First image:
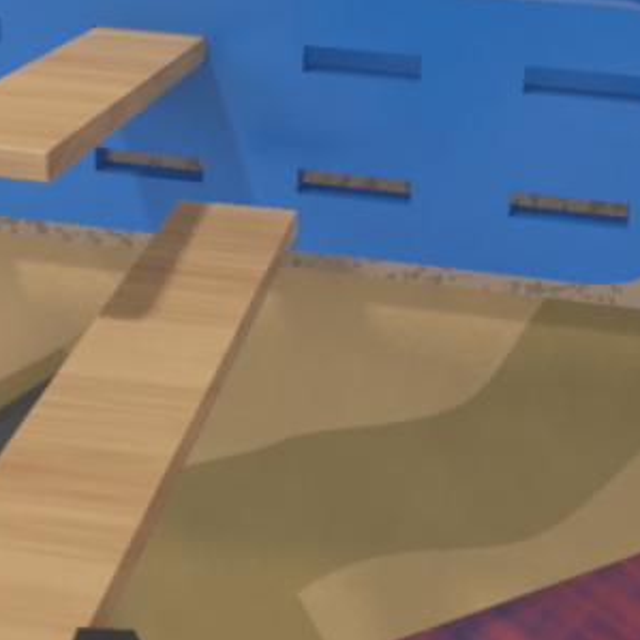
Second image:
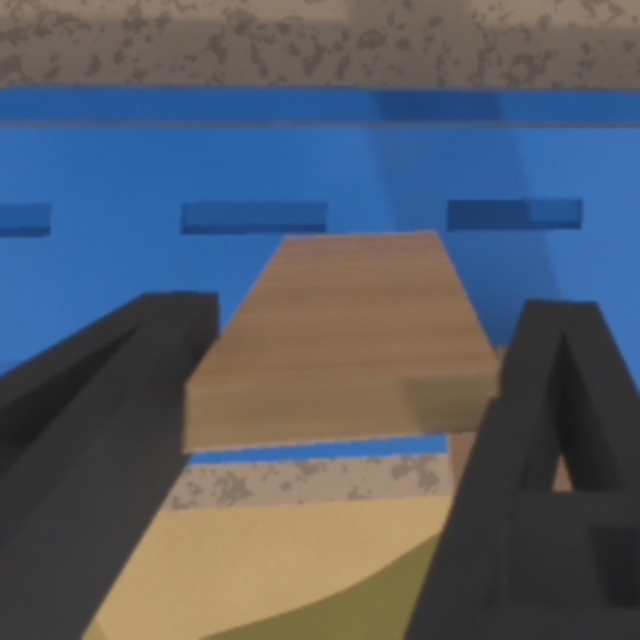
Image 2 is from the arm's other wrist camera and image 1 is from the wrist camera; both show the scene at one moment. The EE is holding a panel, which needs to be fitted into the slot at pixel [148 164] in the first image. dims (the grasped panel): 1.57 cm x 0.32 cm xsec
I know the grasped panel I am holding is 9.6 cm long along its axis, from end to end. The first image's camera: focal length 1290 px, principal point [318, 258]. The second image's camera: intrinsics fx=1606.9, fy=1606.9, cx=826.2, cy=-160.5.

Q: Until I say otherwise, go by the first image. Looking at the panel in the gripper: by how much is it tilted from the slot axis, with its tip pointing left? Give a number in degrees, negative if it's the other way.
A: -1
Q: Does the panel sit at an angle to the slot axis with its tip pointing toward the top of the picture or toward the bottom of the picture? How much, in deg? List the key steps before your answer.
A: Tip at [238, 215]
50 mm back along its center line: [106, 437]
If it were straight, that would be at [110, 384]
The difference has a component of 55.4 px toward the bottom of the picture
At about 9.37 px/mm, that's 55.4 / 9.37 = 5.9 mm
Its rear end leans asin(5.9 / 50) = 7° that way, so its tip points toward the top of the picture
Final answer: 7° up
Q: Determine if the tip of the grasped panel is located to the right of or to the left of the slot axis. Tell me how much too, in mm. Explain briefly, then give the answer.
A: Tip at [238, 215], slot at [148, 164]
Gap along the axis ≈ 17.5 mm
Pushed straight in, it lands at [267, 176]
Its miss has a component of 119.0 px right
Scale that way ≈ 6.75 px/mm
Offset = 119.0 / 6.75 = 17.6 mm
Final answer: 17.6 mm right
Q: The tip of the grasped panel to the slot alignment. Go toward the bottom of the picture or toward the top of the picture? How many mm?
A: 0.8 mm up
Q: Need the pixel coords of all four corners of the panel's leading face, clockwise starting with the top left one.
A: [179, 199], [297, 210], [297, 232], [180, 221]
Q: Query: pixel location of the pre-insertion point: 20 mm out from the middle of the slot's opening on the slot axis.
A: [101, 208]
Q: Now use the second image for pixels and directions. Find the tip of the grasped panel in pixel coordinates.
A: [361, 248]
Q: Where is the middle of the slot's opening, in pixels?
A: [515, 214]
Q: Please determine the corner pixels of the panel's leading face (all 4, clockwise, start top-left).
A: [285, 236], [436, 230], [435, 260], [284, 267]
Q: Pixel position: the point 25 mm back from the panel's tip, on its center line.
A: [359, 271]
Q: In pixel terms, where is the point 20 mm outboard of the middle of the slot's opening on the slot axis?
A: [527, 249]
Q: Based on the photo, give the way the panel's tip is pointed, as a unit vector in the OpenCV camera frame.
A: [-0.27, 0.15, 0.95]
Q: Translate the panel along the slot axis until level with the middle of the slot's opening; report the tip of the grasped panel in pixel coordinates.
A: [365, 217]
